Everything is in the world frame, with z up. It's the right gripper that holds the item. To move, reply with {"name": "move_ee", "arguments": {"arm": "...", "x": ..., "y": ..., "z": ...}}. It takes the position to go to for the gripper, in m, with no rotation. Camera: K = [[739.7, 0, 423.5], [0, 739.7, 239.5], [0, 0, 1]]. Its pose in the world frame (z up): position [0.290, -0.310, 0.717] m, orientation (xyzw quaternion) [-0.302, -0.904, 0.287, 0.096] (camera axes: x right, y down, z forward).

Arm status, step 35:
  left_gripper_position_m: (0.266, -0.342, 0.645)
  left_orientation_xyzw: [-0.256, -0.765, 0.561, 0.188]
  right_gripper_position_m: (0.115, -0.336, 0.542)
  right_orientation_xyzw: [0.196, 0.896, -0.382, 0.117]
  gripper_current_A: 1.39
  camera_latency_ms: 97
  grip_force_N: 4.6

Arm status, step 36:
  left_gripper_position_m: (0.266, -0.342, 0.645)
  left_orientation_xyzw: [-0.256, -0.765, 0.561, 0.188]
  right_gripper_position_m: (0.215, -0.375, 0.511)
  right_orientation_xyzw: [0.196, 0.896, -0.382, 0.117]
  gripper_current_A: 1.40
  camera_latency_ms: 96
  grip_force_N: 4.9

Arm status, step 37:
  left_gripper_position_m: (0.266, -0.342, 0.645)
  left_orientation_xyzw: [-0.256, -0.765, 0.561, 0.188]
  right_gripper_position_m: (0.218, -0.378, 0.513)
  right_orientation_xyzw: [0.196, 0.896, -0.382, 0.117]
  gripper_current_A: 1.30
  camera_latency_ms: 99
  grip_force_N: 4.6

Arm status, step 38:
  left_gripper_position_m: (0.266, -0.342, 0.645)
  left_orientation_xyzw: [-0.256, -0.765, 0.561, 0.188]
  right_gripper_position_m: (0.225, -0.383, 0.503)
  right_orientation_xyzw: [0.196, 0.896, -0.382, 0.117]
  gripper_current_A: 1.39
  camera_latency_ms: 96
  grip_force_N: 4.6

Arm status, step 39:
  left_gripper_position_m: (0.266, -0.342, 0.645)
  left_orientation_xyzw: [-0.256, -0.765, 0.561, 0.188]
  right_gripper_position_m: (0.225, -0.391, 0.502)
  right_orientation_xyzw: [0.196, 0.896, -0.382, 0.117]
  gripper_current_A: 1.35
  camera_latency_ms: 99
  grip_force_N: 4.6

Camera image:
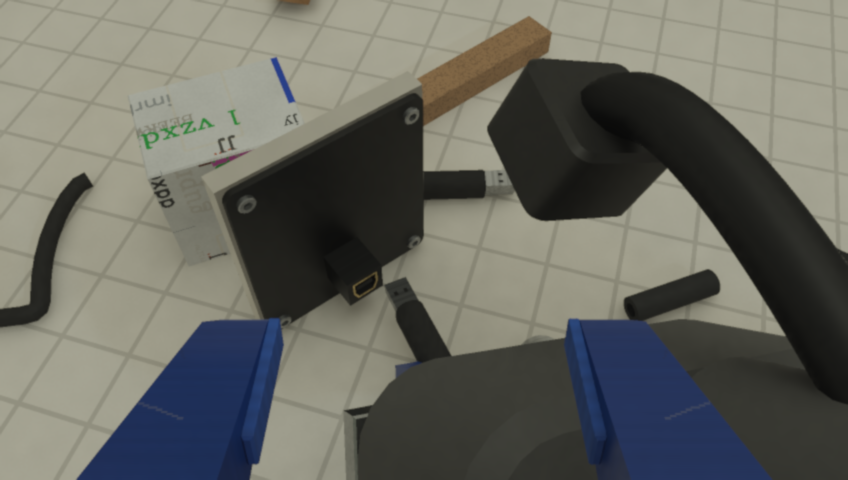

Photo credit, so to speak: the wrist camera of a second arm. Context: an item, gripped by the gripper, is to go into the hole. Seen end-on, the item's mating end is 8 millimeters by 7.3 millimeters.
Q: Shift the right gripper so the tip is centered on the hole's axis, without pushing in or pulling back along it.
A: {"name": "move_ee", "arguments": {"arm": "right", "x": 0.234, "y": -0.391, "z": 0.506}}
